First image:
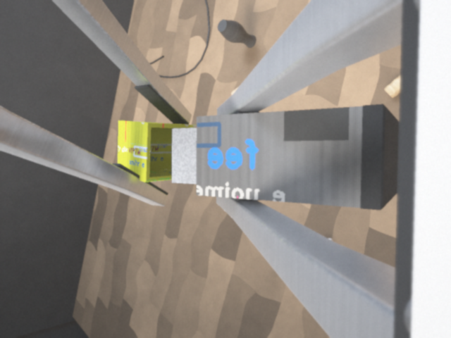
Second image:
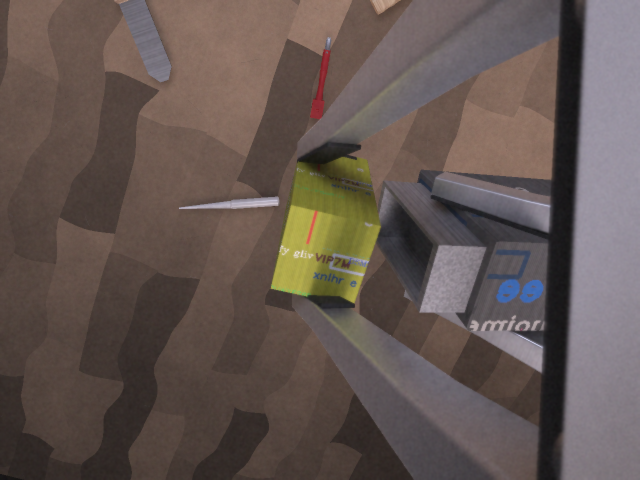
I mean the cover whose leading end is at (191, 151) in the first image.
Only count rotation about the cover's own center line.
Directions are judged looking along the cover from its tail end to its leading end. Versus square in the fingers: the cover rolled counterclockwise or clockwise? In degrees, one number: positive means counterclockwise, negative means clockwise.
-27

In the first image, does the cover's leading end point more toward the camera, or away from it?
Toward
